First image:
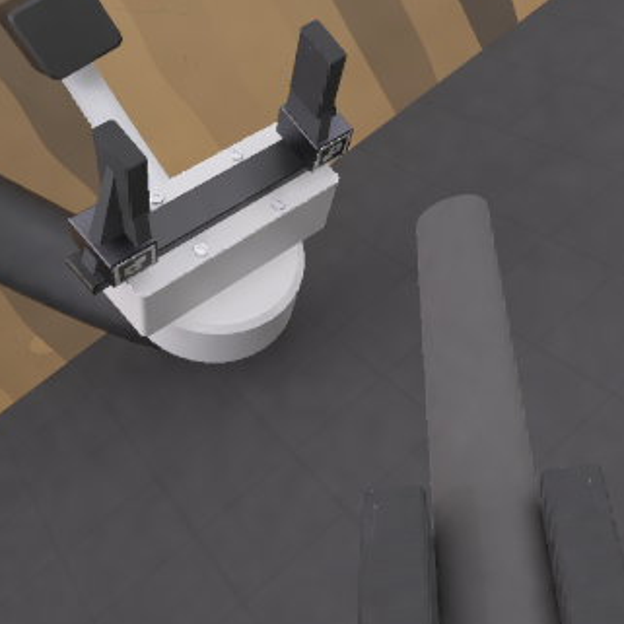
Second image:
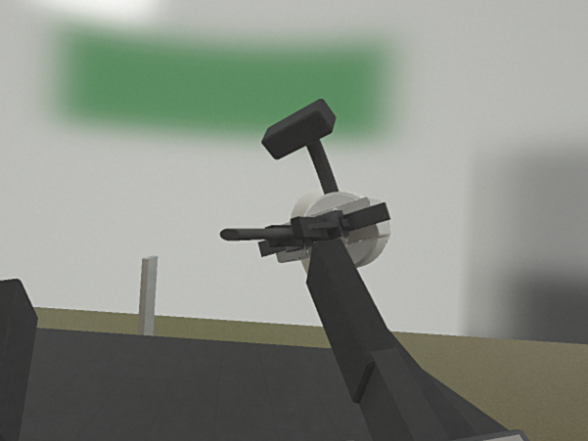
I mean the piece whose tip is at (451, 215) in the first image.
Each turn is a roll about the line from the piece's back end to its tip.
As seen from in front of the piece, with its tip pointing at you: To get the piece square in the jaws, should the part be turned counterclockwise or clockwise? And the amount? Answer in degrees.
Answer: 19 degrees counterclockwise
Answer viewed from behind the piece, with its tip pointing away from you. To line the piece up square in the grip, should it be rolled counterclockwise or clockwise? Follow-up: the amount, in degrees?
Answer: 19 degrees clockwise
